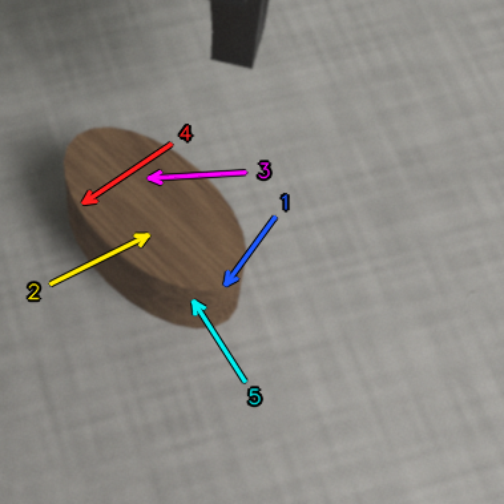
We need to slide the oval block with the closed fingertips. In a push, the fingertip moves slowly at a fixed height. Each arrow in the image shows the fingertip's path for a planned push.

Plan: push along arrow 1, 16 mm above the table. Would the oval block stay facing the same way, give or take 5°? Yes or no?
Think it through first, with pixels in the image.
The push goes from [274, 217] to [226, 284].
In the image, it goes mostly down.
The center of mass is at [152, 227].
The push's line passes right of the center of mass.
Pushing down, right of the center of mass, turns it clockwise.
Answer: No
